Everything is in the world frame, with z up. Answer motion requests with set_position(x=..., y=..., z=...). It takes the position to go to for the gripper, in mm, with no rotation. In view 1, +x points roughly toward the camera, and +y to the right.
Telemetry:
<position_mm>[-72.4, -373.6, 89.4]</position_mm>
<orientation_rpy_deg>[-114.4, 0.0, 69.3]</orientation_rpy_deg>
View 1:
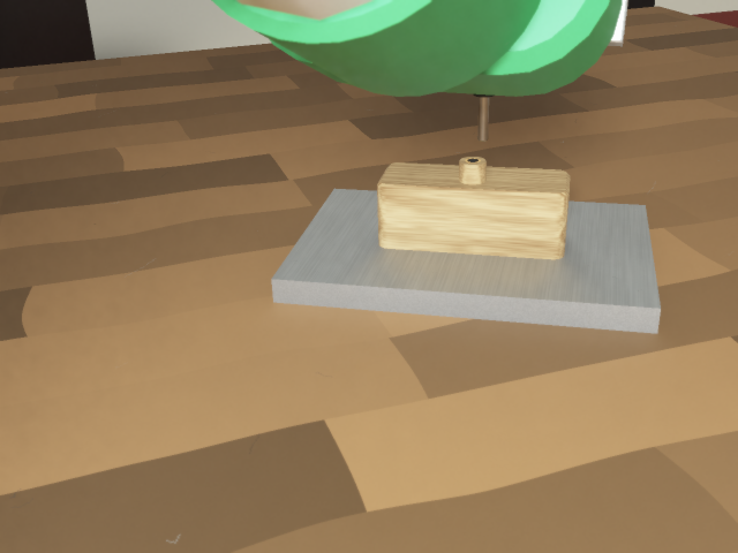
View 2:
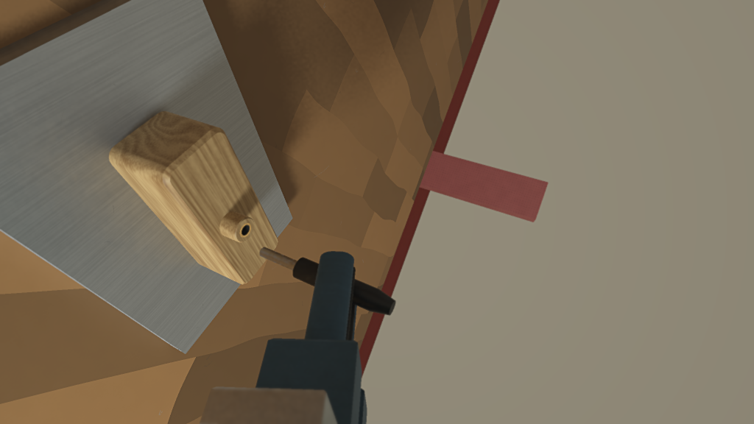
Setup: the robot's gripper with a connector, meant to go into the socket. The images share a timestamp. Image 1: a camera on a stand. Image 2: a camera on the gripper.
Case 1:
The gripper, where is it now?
[-72.4, -373.6, 89.4]
